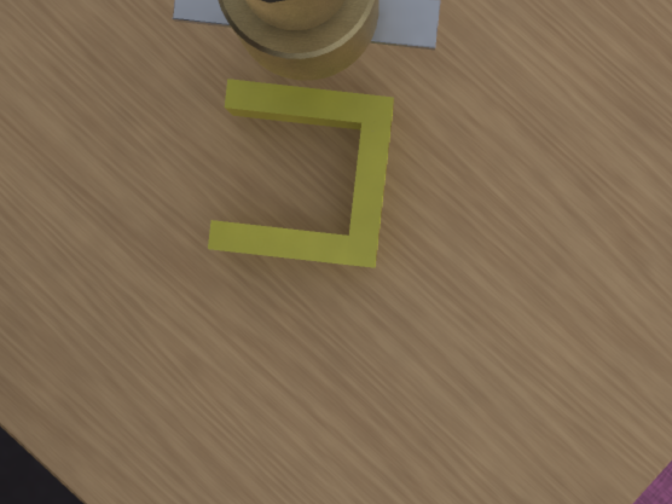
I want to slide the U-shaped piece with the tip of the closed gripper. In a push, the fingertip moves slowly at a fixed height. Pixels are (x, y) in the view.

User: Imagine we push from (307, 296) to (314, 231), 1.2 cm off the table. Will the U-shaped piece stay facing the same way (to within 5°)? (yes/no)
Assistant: yes
